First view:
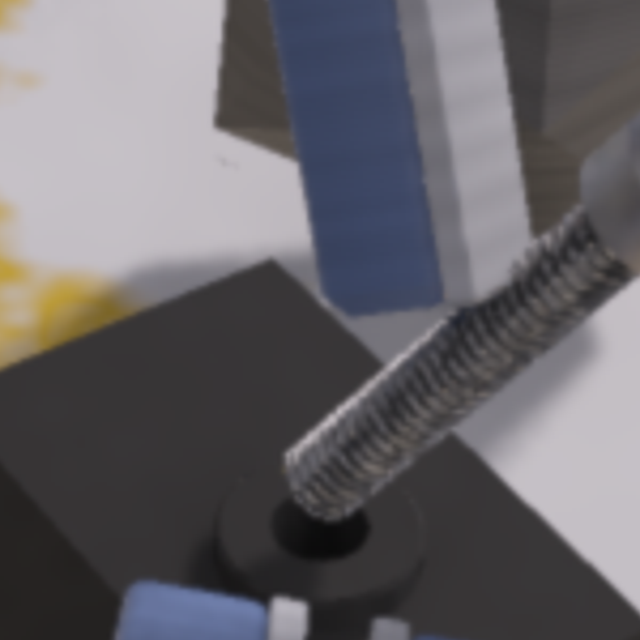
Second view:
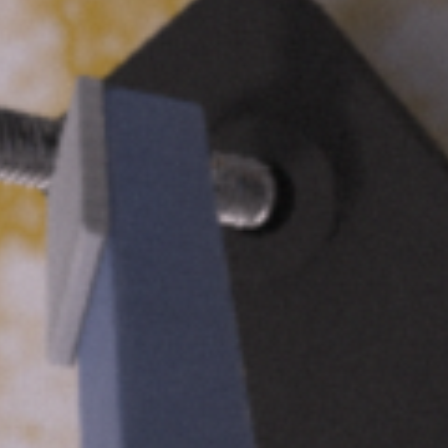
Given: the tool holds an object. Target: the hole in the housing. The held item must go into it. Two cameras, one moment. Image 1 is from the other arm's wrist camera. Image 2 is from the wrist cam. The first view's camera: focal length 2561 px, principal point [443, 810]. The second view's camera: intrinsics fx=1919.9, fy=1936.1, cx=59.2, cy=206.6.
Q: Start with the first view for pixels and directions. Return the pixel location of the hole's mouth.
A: [320, 526]
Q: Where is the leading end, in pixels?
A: [317, 484]
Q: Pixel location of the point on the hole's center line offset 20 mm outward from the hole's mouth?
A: [331, 307]
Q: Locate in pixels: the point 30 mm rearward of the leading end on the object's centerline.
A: [594, 253]
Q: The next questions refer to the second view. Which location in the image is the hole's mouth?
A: [256, 197]
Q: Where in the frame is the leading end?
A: [252, 194]
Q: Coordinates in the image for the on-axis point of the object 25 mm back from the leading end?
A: [37, 151]
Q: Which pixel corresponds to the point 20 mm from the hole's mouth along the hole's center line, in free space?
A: [211, 187]
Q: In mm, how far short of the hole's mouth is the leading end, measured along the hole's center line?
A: 4.1 mm
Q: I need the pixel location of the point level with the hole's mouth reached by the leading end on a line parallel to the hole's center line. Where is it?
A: [260, 196]
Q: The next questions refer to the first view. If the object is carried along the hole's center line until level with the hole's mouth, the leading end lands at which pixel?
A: [314, 526]
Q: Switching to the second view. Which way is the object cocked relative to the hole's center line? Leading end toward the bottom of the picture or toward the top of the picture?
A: Down
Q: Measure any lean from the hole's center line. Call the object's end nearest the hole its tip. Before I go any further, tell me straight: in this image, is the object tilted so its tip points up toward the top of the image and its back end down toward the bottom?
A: No
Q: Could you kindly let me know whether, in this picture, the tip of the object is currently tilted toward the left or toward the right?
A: The tip is tilted toward the right.
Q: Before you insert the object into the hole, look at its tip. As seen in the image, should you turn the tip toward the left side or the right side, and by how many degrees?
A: The left side, 33 degrees
